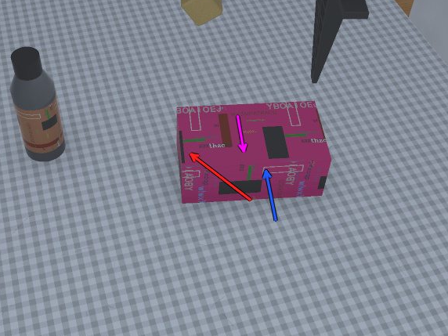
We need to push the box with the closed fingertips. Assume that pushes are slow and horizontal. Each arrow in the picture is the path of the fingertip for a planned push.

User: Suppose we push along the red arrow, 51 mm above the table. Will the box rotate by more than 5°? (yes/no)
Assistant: yes
